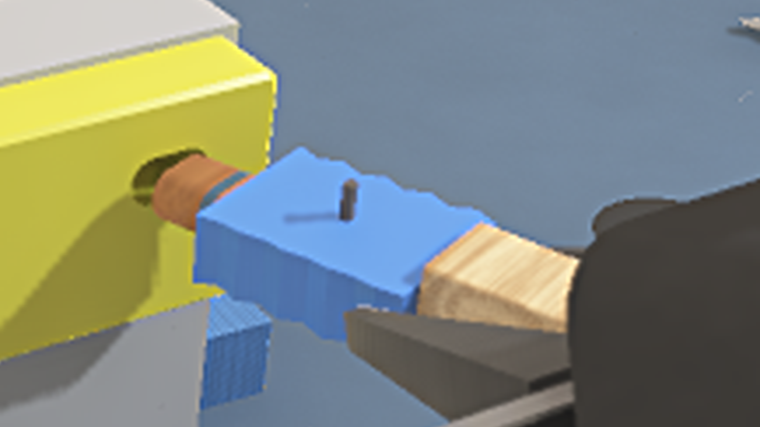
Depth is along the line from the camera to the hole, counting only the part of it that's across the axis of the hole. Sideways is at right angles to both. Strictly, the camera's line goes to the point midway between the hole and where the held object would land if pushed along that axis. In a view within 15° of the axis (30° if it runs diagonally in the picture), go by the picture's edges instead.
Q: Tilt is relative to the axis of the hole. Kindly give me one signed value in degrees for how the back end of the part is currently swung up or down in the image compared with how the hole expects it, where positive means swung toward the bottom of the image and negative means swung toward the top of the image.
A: -17°
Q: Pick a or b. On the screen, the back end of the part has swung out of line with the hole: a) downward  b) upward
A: b
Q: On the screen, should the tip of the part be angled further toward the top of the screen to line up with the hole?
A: Yes
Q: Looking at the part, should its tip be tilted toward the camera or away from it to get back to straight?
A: away
